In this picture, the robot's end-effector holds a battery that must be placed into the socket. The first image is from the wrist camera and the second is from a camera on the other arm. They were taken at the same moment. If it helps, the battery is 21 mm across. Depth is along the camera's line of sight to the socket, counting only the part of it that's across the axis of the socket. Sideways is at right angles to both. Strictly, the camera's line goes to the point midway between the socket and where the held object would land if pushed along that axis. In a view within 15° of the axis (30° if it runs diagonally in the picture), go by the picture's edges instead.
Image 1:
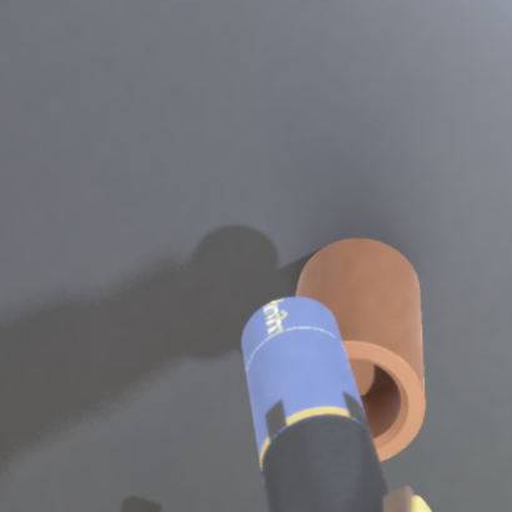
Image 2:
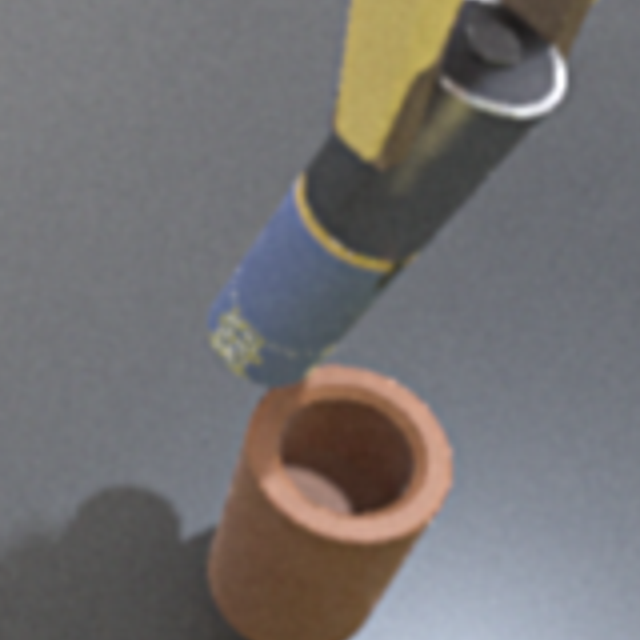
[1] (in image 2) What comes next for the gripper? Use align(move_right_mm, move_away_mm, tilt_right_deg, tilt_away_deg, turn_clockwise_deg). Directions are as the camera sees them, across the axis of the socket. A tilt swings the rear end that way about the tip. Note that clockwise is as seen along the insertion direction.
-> align(19.9, -14.0, -14, -2, 0)
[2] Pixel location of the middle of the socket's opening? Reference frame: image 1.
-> (350, 406)
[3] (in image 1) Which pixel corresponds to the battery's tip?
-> (289, 336)
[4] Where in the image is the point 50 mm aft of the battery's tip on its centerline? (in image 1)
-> (330, 507)
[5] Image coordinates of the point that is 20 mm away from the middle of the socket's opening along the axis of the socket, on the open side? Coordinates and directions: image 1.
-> (346, 464)
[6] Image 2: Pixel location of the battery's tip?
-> (263, 336)
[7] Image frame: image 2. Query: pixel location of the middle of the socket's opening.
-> (348, 449)
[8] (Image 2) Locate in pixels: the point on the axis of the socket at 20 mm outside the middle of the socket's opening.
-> (378, 383)
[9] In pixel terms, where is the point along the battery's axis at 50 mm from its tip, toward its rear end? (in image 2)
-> (408, 152)
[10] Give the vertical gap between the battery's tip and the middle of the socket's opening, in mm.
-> 3.7 mm
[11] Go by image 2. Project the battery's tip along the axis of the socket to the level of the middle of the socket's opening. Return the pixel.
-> (259, 348)
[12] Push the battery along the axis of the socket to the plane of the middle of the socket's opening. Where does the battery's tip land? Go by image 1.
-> (291, 327)
